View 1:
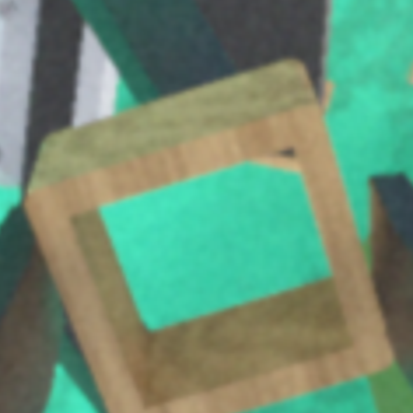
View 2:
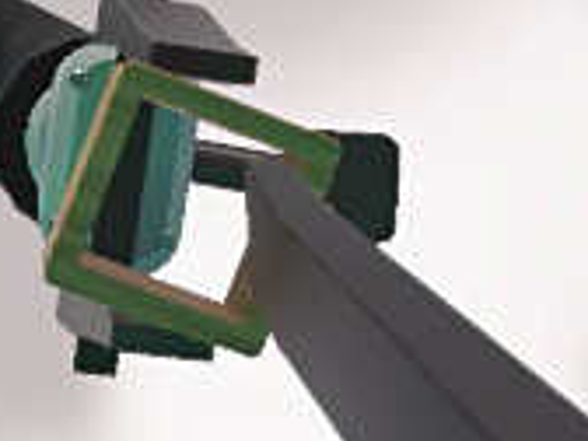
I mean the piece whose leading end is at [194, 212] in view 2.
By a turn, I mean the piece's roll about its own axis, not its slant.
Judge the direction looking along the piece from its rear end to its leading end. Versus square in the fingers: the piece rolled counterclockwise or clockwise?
counterclockwise
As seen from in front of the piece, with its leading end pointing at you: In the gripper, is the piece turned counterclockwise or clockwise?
clockwise
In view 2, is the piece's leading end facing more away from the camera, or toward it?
toward
